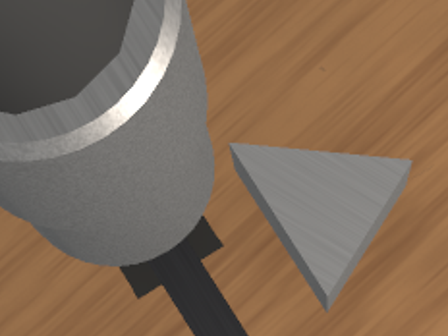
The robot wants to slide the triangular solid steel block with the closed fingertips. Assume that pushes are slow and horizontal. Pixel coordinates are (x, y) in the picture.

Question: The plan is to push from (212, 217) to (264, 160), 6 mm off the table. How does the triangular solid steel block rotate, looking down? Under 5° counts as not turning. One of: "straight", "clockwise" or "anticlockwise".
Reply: clockwise
